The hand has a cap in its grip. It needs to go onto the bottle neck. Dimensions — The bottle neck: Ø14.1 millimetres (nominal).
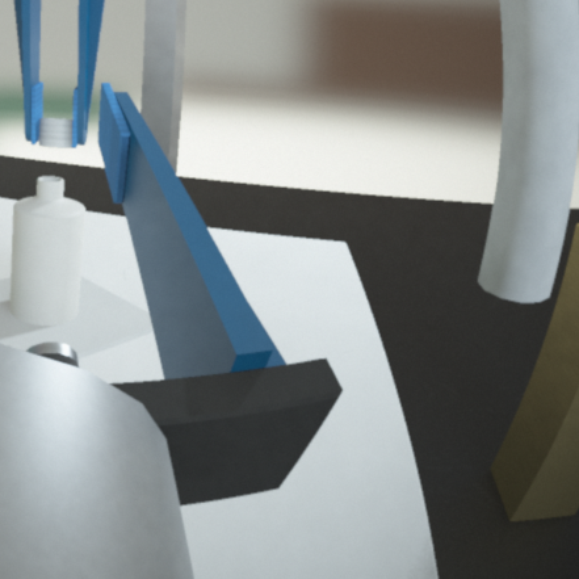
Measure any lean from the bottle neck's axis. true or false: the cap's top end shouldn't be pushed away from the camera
true

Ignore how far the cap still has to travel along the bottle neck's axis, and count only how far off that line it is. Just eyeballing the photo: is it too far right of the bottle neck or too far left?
It's too far right.

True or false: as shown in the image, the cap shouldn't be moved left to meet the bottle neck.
False

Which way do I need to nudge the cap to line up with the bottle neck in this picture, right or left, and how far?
Left, 2 mm
